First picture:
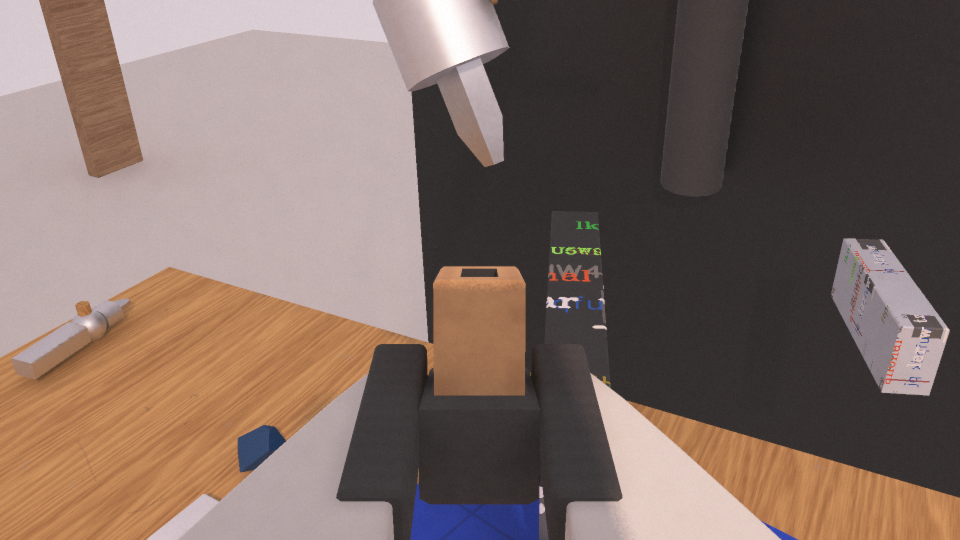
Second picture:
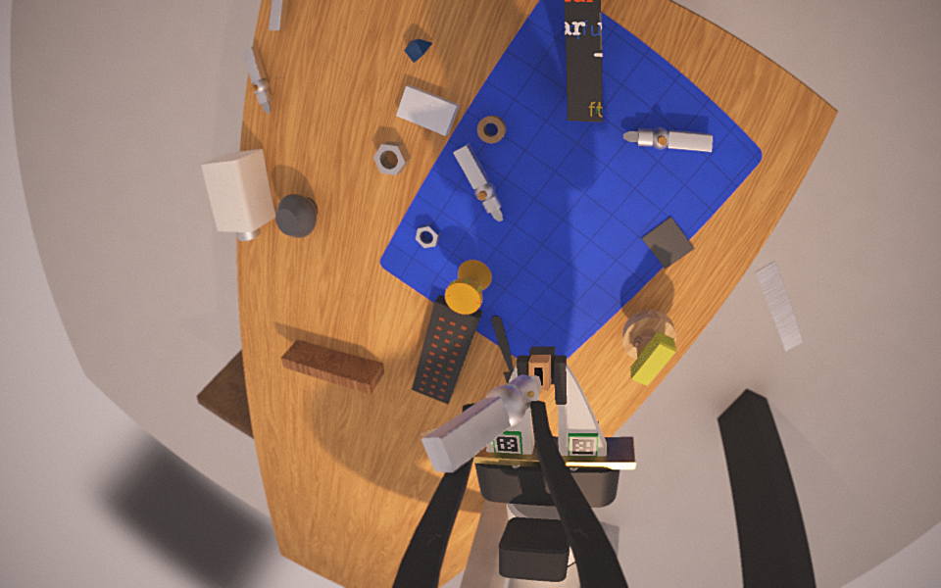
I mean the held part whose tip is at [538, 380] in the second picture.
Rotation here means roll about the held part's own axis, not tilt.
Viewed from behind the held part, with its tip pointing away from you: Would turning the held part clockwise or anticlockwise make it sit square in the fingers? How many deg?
21 degrees clockwise
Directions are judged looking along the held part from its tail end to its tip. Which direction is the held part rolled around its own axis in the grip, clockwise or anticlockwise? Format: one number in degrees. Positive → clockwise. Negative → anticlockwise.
-21
